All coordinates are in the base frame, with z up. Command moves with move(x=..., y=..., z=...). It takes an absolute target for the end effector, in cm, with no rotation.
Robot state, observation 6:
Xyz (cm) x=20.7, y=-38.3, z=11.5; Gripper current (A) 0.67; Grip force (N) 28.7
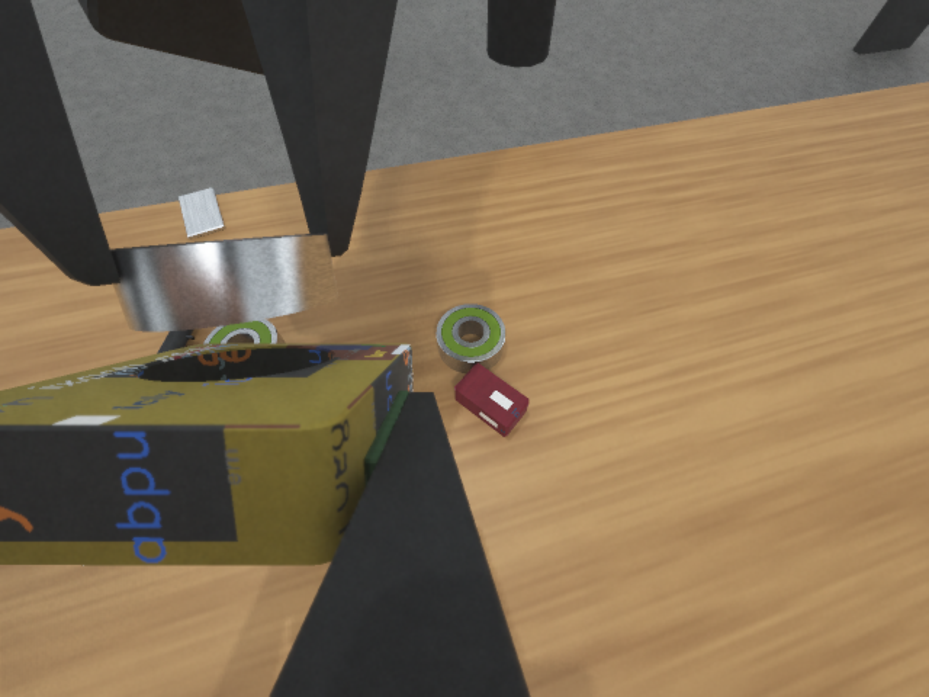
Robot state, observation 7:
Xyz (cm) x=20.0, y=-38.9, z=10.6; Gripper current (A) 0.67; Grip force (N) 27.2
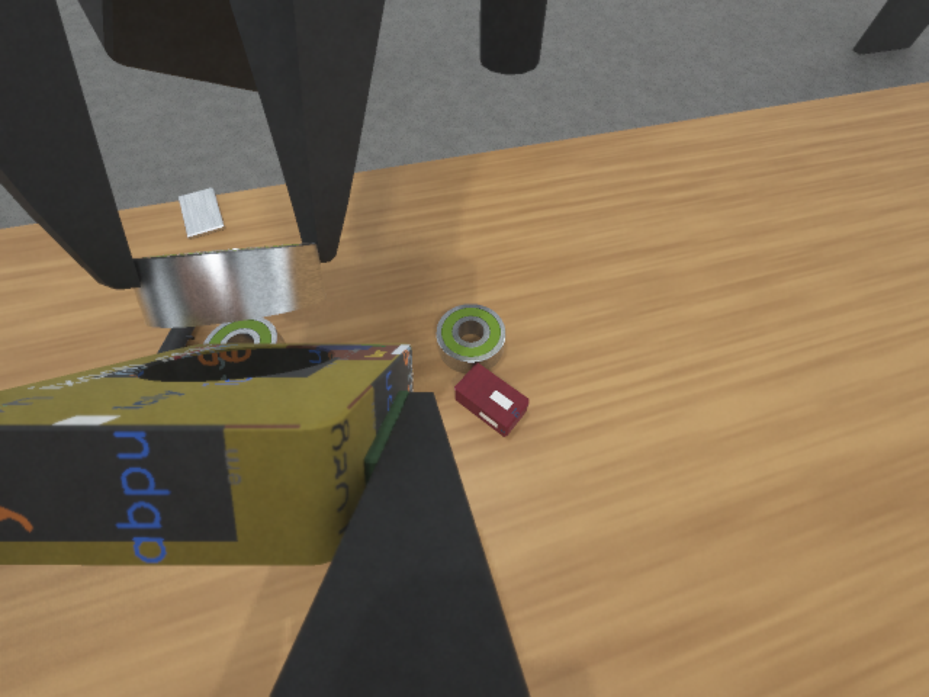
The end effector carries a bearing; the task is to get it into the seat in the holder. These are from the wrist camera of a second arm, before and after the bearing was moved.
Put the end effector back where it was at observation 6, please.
move(x=20.7, y=-38.3, z=11.5)
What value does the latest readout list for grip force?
27.2 N
